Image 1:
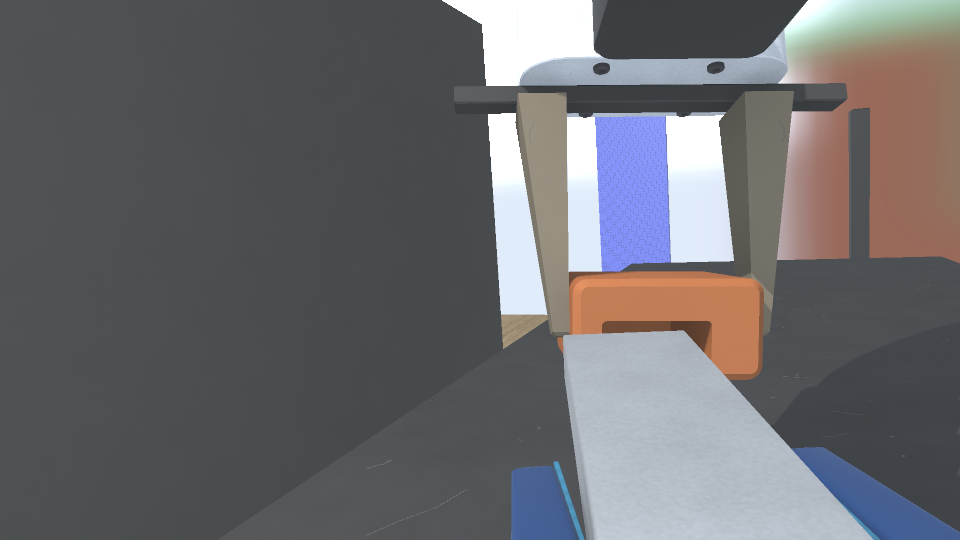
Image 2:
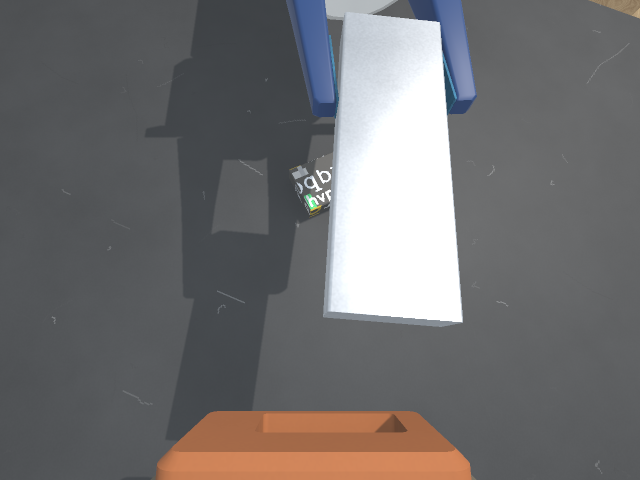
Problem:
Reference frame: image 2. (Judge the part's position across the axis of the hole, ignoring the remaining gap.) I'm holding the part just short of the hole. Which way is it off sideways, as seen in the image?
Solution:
Right.
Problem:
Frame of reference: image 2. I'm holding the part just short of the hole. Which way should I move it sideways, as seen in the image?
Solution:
Left.
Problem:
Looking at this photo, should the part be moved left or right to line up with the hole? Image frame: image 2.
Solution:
It should be moved left.
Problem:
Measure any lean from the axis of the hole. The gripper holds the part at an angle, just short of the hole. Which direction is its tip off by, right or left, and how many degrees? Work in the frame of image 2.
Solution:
Left, 3 degrees
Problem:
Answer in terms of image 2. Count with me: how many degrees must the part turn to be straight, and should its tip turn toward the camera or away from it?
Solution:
7 degrees, away from the camera.
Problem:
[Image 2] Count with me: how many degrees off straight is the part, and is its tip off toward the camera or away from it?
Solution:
7 degrees, toward the camera.
